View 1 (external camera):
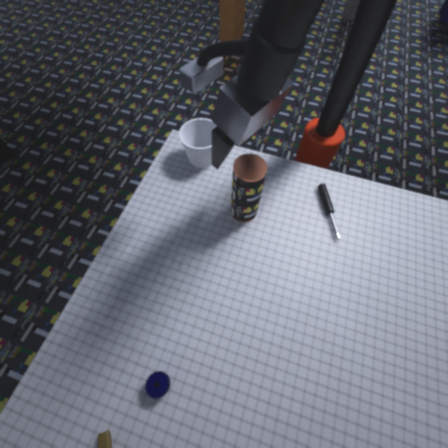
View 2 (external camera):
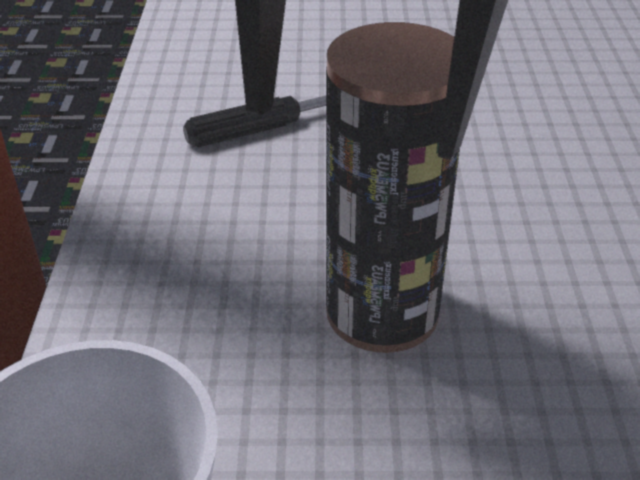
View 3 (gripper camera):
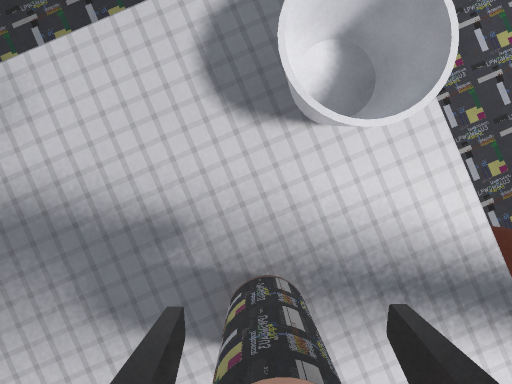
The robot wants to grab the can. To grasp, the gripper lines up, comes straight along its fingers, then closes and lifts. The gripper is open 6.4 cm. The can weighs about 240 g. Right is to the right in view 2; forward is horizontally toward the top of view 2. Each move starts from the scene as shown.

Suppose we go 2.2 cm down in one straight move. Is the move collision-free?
Yes.

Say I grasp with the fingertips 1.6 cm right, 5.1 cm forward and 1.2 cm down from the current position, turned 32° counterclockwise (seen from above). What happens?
It's held firmly, and lifts cleanly.

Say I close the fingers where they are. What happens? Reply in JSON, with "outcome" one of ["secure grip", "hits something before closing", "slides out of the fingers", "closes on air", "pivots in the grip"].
{"outcome": "closes on air"}

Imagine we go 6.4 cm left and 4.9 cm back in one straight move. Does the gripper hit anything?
No.

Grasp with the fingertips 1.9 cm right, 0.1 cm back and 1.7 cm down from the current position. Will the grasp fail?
Yes

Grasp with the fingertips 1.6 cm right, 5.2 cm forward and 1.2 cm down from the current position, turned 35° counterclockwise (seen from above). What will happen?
It's held firmly, and lifts cleanly.
